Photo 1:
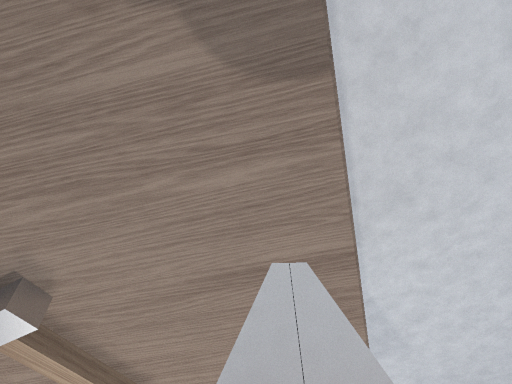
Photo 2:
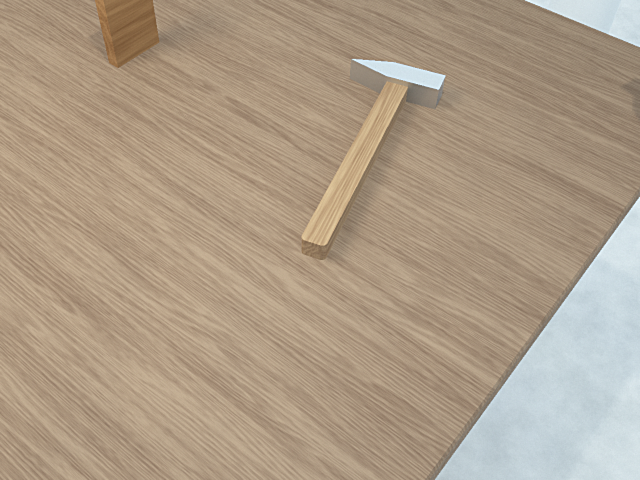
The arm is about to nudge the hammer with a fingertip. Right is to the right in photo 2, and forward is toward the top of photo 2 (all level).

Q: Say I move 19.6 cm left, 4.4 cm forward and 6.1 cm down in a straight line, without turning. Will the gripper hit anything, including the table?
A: No.
